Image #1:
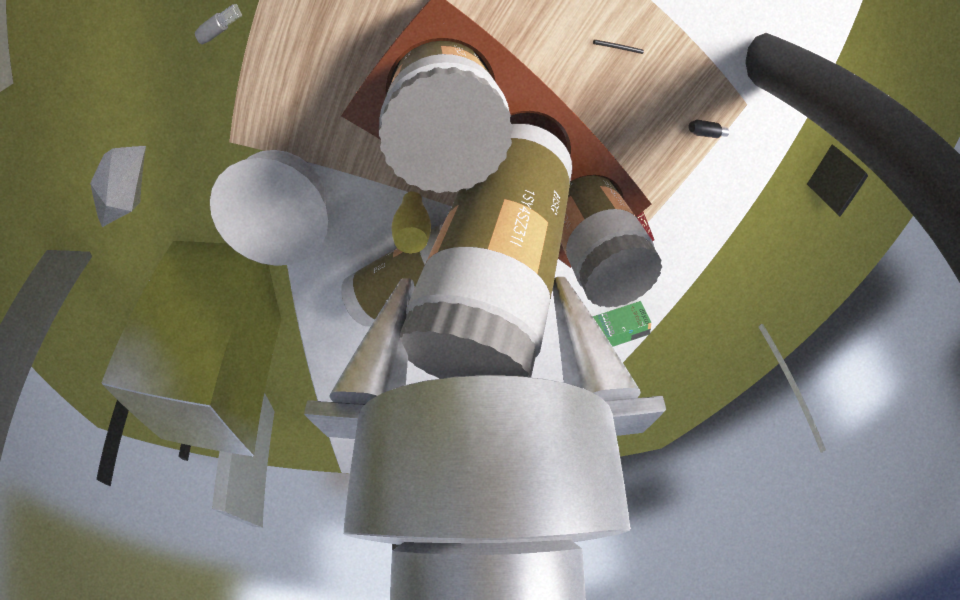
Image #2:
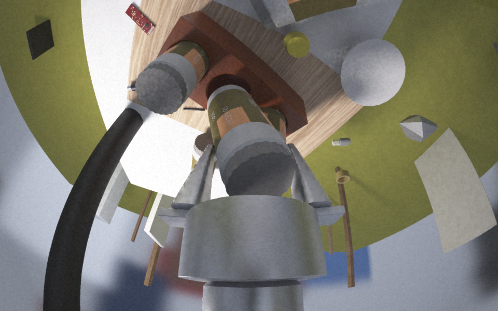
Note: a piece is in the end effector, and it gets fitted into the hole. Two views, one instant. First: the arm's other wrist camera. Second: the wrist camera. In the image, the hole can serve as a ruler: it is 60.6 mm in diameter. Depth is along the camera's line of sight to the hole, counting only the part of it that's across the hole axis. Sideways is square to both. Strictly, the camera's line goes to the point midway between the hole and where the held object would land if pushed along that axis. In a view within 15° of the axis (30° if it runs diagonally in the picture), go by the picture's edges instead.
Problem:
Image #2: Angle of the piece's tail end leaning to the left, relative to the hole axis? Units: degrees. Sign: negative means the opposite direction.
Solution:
-17
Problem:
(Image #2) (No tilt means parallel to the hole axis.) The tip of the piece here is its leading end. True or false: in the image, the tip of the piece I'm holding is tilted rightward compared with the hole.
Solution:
False
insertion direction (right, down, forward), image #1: [-0.13, -0.75, 0.65]
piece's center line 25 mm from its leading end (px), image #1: (517, 187)
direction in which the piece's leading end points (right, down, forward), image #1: [0.25, -0.82, 0.51]
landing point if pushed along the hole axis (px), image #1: (518, 149)
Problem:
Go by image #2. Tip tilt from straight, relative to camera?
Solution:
17° away from the camera.
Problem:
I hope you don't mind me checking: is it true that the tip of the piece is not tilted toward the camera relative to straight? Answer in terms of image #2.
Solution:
Yes
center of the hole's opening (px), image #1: (524, 155)
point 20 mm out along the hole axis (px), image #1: (532, 169)
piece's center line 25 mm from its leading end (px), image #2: (233, 114)
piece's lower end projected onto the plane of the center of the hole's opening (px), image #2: (232, 97)
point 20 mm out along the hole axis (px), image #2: (225, 102)
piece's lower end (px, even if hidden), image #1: (525, 162)
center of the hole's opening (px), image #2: (228, 94)
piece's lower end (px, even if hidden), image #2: (229, 105)
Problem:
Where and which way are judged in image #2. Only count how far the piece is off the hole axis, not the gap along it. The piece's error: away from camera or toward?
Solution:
Away from the camera.
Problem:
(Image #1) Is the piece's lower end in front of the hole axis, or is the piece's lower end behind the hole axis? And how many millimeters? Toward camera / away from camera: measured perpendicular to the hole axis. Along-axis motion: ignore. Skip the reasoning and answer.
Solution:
6 mm in front
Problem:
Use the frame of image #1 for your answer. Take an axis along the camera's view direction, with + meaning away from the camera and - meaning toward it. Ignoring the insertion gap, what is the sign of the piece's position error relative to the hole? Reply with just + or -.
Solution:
-
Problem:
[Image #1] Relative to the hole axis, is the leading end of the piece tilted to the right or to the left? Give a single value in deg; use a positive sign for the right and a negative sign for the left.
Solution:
24
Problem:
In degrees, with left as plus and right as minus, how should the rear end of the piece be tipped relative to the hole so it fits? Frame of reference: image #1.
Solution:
-24°
